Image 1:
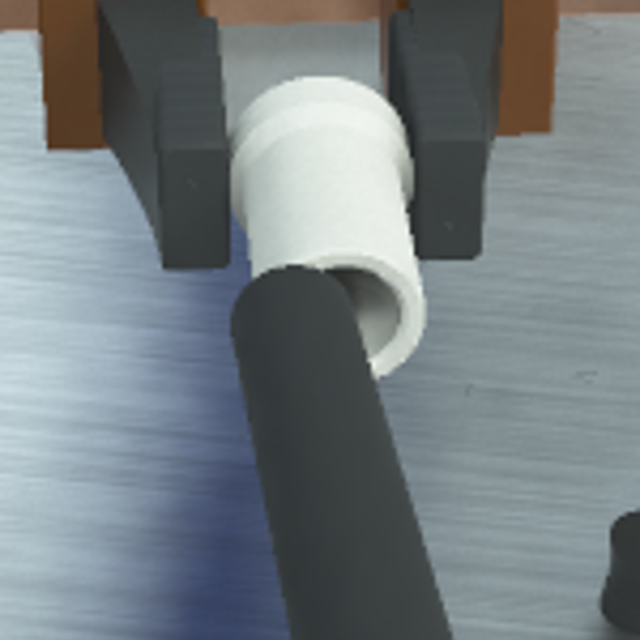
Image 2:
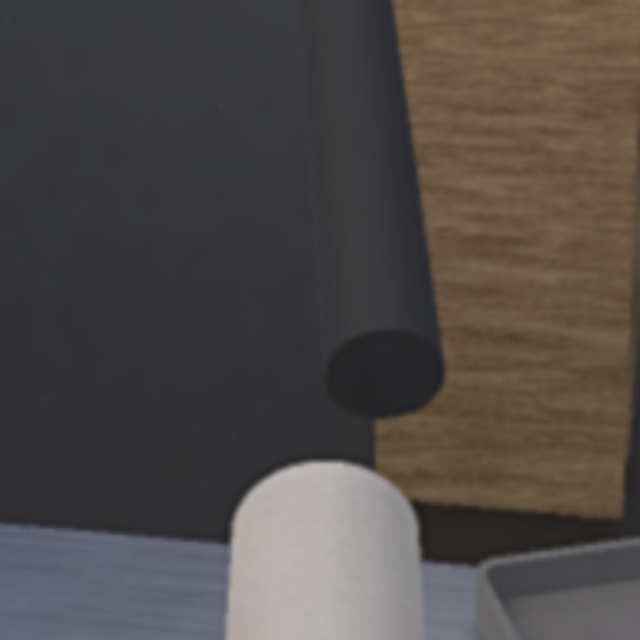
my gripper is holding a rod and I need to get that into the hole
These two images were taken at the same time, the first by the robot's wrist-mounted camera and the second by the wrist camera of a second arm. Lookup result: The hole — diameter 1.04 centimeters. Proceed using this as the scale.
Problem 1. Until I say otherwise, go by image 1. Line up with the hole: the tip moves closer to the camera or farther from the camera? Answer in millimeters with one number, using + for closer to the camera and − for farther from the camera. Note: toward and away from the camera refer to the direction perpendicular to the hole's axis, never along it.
-8
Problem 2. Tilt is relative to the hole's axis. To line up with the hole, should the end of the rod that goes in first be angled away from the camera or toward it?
toward
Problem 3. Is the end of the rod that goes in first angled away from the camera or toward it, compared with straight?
away
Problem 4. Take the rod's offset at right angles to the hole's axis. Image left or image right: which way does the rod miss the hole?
Image left
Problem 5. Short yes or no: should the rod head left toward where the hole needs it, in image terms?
No
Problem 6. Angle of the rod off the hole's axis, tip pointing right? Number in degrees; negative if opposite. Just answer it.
-3
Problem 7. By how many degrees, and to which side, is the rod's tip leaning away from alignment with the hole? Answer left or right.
3 degrees, left
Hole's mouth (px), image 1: (341, 321)
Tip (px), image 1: (292, 321)
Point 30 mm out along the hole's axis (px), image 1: (374, 542)
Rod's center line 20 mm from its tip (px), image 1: (322, 442)
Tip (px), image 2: (385, 375)
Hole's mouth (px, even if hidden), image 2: (325, 533)
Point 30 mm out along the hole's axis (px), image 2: (325, 318)
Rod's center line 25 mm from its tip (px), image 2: (365, 189)
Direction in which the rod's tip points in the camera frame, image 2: [0.05, 0.58, -0.81]
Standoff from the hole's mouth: 11 mm
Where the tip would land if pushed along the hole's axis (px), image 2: (389, 457)
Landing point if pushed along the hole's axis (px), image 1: (284, 250)
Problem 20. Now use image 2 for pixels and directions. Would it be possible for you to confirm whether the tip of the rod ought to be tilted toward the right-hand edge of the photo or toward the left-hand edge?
It ought to be tilted toward the left-hand edge.
